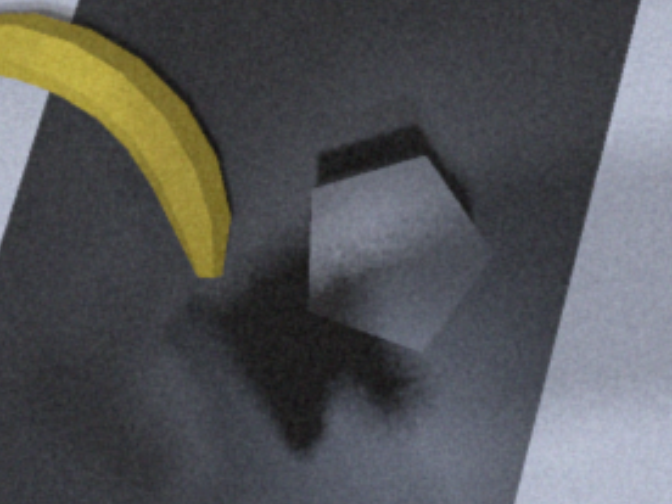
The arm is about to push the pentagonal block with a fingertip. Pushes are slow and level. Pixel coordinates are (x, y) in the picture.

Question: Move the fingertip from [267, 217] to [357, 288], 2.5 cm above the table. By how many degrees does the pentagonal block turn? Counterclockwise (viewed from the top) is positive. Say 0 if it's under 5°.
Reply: 34
